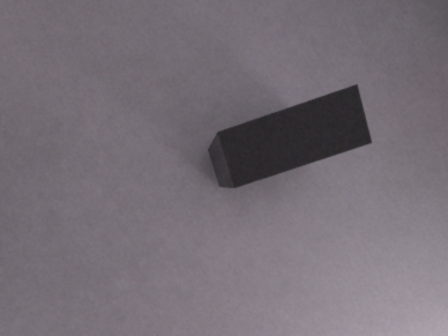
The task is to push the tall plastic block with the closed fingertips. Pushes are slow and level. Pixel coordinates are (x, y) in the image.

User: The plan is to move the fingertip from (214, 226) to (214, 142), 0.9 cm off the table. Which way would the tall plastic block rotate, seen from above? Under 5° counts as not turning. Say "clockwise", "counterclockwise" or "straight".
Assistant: clockwise
